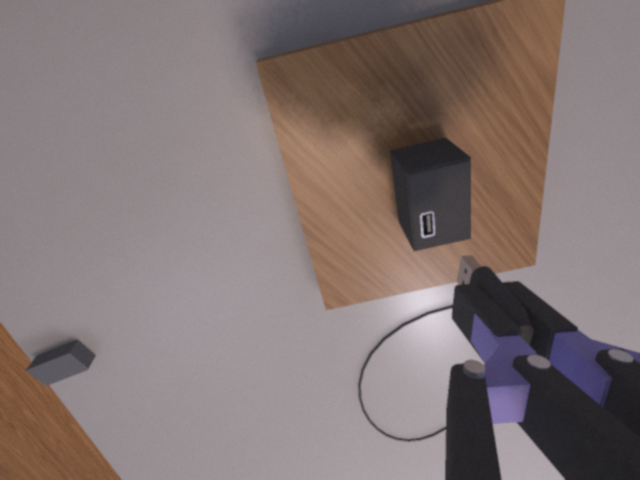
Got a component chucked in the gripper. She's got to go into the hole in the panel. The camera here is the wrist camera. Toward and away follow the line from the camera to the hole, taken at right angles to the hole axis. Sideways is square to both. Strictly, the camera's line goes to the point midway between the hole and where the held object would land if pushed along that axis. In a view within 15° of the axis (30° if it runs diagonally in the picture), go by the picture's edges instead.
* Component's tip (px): (464, 268)
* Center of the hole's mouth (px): (427, 224)
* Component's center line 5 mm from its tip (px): (469, 275)
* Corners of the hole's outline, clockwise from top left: (421, 215), (432, 212), (433, 234), (423, 236)
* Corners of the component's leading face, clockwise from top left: (461, 255), (472, 254), (467, 281), (456, 281)
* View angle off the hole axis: 36°
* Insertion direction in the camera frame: [-0.08, -0.51, 0.85]
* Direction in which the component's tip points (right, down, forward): [-0.06, -0.47, 0.88]
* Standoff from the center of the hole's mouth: 45.0 mm
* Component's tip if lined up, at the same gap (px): (464, 281)
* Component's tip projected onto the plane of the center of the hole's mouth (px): (426, 213)
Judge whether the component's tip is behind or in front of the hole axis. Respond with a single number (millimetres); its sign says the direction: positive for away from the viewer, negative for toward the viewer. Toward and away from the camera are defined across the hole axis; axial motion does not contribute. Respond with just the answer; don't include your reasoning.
-5.9
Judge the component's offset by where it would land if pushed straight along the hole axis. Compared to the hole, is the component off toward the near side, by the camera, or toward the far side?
Toward the near side, 5.9 mm.
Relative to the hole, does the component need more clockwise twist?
No.
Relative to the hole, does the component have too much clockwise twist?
Yes.
